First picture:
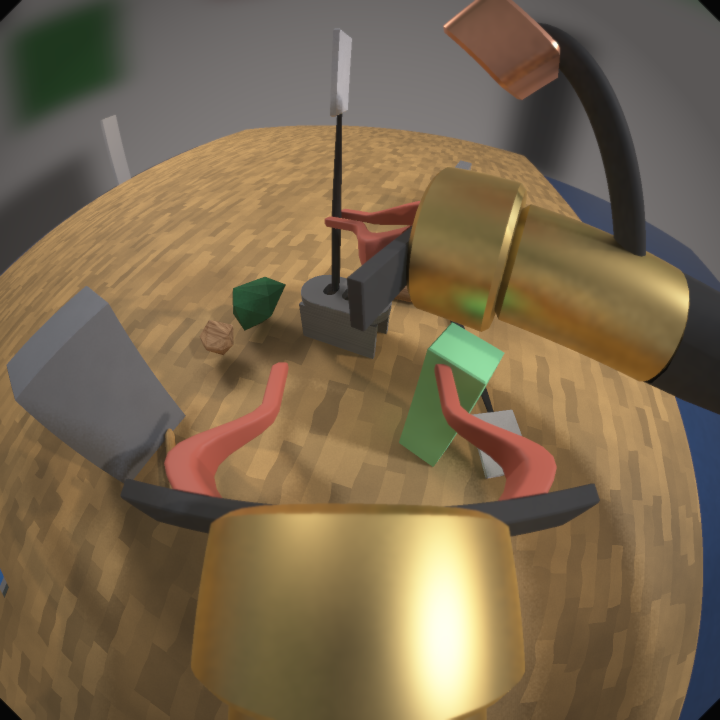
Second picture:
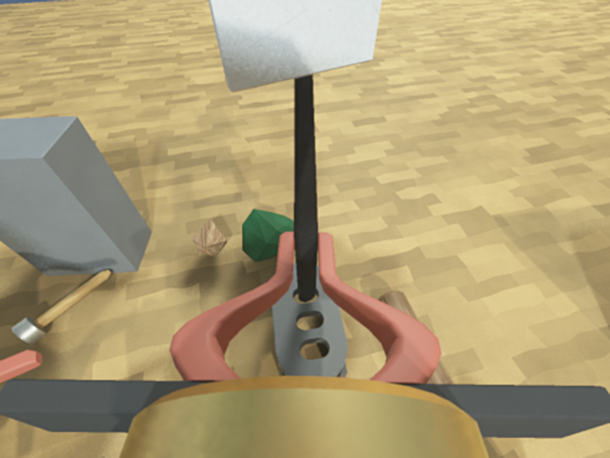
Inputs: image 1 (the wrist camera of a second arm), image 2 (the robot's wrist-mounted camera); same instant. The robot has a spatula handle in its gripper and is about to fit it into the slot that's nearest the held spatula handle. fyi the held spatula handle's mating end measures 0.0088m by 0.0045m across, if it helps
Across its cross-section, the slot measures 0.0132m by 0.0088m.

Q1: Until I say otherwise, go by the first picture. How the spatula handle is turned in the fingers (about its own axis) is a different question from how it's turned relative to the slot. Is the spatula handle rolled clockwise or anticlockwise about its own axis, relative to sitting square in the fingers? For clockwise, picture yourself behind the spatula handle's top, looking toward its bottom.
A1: anticlockwise

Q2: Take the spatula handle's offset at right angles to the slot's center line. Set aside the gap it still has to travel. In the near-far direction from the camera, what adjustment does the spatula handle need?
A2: Move it farther from the camera.

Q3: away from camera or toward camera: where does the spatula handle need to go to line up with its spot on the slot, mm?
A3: away from camera, 1.0 mm

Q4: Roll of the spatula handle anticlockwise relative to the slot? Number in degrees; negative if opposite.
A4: 16.0

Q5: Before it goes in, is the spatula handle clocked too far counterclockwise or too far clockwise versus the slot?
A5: counterclockwise

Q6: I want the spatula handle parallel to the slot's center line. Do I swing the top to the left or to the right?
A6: left

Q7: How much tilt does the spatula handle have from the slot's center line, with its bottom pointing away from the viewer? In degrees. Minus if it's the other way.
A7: 1.9

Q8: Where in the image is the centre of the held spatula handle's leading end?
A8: (335, 288)

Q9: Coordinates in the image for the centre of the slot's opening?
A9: (331, 288)

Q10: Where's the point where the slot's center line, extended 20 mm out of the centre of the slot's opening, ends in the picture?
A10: (330, 262)

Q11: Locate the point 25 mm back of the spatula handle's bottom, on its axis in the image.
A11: (336, 255)

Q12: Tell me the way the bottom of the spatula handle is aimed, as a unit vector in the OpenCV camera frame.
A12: [-0.06, 0.62, 0.79]

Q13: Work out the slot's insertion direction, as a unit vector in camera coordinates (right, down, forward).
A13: [-0.03, 0.64, 0.77]

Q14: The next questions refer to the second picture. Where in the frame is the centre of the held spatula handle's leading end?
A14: (307, 299)

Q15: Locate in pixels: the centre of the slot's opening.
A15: (305, 294)

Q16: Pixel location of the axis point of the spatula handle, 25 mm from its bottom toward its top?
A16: (306, 274)

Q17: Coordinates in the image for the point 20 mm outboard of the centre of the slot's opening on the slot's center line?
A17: (305, 273)

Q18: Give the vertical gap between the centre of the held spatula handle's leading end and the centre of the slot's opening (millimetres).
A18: 0.6

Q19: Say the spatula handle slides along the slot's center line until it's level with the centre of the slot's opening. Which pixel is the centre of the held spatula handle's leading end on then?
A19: (307, 299)

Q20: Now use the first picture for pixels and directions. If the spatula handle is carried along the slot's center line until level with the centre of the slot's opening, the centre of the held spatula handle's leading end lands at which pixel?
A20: (335, 289)
